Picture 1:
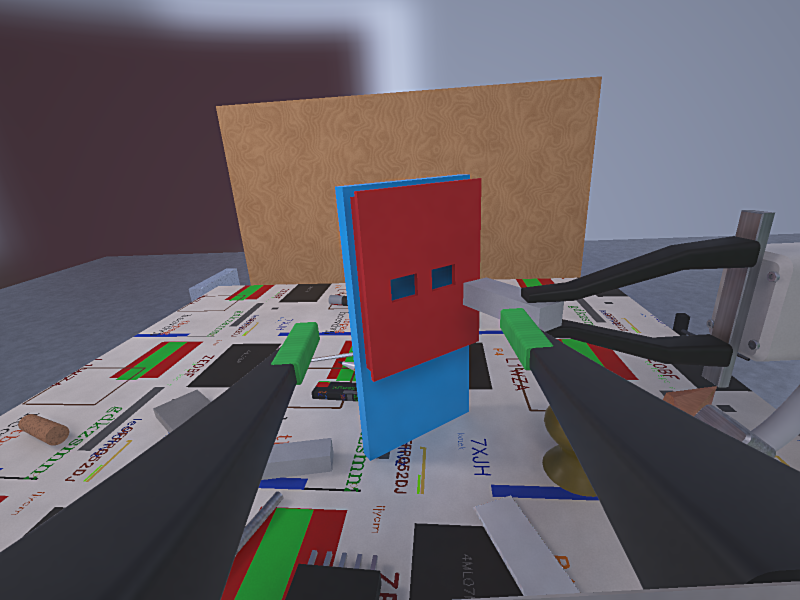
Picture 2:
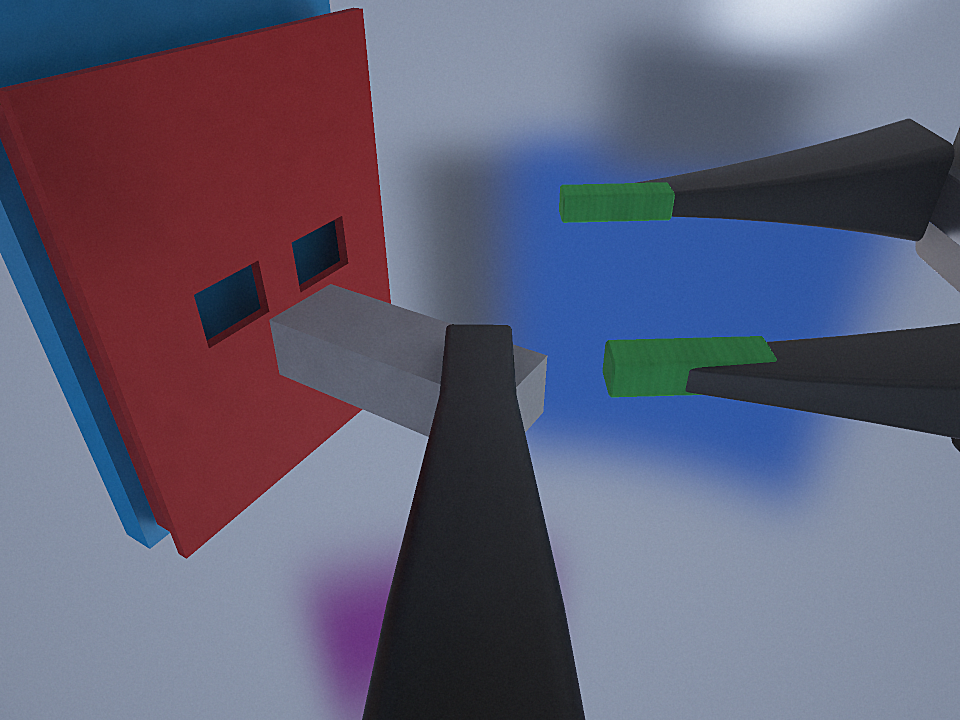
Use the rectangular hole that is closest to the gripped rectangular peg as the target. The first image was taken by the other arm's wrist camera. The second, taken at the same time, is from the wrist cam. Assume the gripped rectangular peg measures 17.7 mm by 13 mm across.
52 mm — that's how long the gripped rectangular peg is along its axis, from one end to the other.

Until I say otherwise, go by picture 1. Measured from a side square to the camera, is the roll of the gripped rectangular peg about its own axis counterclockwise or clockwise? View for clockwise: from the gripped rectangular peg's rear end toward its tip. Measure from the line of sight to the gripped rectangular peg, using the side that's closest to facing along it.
Counterclockwise
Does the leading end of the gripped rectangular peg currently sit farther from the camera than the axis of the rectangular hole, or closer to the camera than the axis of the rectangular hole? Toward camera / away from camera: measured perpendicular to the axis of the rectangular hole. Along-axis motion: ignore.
Farther
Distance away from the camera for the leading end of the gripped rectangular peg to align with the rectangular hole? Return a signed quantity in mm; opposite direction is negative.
-4
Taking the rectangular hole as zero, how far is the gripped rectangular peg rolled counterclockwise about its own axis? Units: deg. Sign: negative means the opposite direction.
-1.6
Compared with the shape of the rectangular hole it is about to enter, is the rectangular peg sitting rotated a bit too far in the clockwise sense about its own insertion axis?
Yes
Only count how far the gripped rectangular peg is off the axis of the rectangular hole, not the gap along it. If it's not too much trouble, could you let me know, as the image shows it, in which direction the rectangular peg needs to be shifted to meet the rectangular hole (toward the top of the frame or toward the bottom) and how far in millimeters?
Toward the top of the frame, 2 mm
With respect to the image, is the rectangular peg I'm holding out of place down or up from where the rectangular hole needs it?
down
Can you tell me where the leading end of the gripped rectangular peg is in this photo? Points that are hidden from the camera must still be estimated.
(474, 290)
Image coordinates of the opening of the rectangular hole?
(443, 277)
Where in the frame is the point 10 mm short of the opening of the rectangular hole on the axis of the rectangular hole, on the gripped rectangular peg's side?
(454, 281)
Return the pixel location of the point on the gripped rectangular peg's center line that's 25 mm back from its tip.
(507, 302)
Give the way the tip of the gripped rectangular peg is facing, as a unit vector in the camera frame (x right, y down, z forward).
[-0.55, -0.26, 0.80]
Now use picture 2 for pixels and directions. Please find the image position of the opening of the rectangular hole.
(234, 303)
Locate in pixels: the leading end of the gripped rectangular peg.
(305, 328)
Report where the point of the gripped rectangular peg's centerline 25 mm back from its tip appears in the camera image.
(401, 364)
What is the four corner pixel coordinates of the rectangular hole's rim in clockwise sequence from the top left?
(193, 294), (258, 260), (269, 311), (208, 348)
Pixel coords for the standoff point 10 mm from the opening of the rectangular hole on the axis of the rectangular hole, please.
(265, 315)
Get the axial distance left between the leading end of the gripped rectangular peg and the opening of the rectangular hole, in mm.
25
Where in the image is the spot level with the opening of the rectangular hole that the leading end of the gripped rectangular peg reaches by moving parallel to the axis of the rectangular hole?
(222, 297)
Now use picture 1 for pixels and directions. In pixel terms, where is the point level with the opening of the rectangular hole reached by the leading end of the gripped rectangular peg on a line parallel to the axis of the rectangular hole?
(446, 281)
